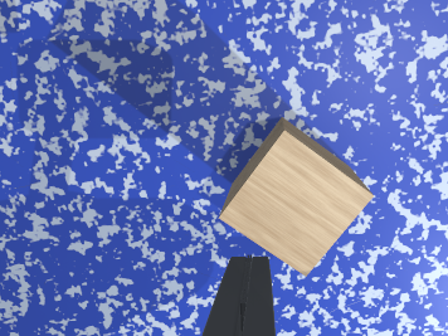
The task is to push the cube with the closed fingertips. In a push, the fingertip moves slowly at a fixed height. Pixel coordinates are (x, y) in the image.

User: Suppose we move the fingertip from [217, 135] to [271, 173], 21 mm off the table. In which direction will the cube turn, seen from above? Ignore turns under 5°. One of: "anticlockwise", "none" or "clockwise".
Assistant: none
